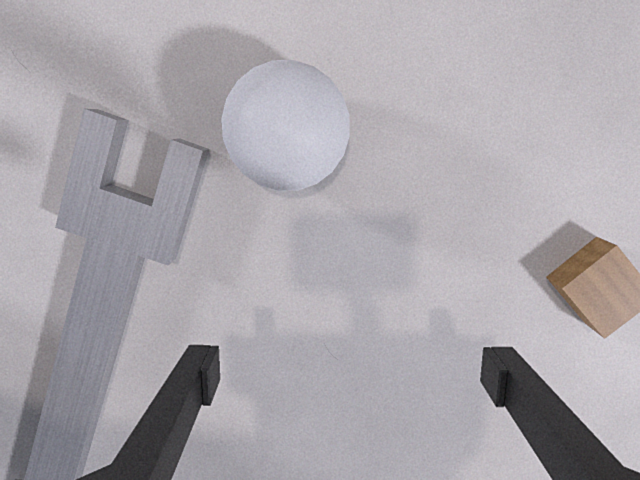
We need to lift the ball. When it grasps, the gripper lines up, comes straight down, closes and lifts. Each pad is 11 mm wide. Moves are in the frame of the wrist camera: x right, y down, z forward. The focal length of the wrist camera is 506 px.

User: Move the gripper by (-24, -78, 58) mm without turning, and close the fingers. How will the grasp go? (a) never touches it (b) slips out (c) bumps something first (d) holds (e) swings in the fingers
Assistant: d

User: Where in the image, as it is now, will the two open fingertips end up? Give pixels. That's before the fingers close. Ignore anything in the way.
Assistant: (187, 133) and (374, 134)

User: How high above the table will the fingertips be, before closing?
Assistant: 32 mm

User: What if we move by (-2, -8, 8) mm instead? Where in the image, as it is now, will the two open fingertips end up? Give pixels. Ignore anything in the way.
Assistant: (216, 328) and (464, 330)

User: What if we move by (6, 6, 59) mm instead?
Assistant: (264, 341) and (450, 342)

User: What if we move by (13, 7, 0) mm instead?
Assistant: (266, 386) and (527, 388)

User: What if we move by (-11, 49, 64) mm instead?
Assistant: (225, 443) and (406, 443)

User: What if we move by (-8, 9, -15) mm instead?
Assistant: (177, 409) and (468, 411)
